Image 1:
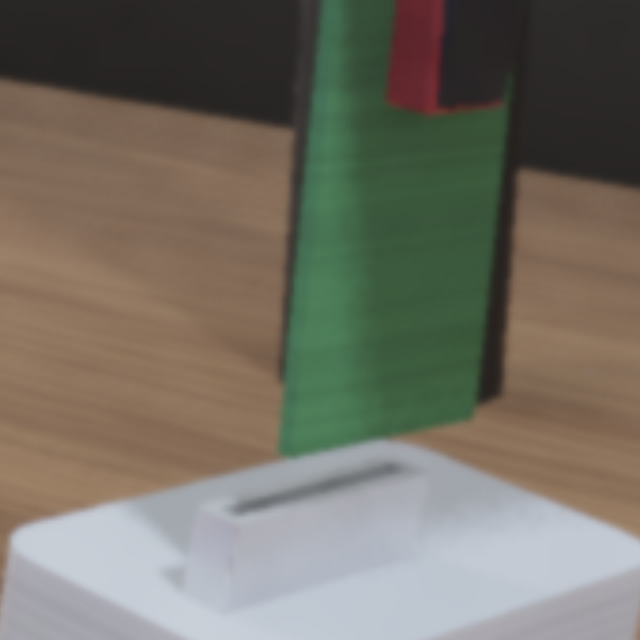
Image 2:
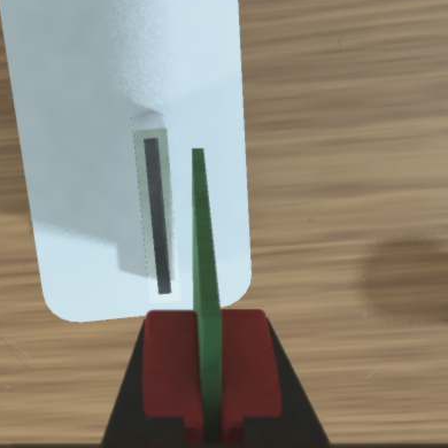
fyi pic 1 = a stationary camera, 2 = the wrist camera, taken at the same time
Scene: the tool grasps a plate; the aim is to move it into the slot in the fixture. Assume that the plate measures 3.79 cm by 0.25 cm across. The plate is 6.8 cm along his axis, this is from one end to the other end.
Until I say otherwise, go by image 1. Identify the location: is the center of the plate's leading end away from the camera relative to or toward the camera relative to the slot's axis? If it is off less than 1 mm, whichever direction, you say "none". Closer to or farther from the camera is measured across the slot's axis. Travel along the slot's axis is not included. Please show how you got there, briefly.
Image 1: tip at (378, 437), slot at (316, 488)
Image 2: tip at (198, 231), slot at (158, 219)
Let g be the gap along the axis, d the offset away from image 1's camera, and s the offset to the right in image 1
s ≈ 6.9 mm
In image 1 it looks 8.2 mm out along the axis: 0.94 g + 0.34 d = 8.2
In image 2 it looks 4.0 mm out along the axis: 0.39 g - 0.79 d - 0.48 s = 4.0
Solving: g = 10.2 mm, d = -4.2 mm
Final answer: toward

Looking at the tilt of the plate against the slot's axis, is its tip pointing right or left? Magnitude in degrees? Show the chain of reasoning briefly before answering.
Tip at (378, 437)
30 mm back along its center line: (401, 219)
If it were straight, that would be at (416, 223)
The difference has a component of 16.0 px left
At about 7.59 px/mm, that's 16.0 / 7.59 = 2.1 mm
Its back end leans asin(2.1 / 30) = 4° that way, so its tip points right
Final answer: right, 4°

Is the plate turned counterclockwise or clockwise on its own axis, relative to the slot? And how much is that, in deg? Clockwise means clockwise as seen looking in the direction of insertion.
clockwise, 4°

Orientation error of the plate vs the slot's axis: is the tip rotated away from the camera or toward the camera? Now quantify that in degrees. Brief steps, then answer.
If it were straight, the plate would be seen about 72° from end-on
It's seen about 74° from end-on
Its back end leans 74 - 72 = 2° away from the camera, so its tip points toward the camera
Final answer: toward, 2°

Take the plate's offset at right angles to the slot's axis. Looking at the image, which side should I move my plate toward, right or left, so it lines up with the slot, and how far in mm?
Left, 6.9 mm

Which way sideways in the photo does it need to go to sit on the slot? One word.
left
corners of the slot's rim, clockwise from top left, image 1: (217, 508), (392, 462), (409, 469), (236, 516)
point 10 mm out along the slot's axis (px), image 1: (329, 419)
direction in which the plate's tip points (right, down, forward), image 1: [-0.09, 0.99, 0.15]
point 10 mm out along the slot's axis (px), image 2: (160, 237)
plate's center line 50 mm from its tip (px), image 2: (206, 366)
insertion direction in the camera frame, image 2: [-0.05, -0.33, 0.94]
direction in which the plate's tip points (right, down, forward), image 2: [0.03, -0.34, 0.94]
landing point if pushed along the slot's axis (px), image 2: (193, 213)
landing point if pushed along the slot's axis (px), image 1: (365, 508)
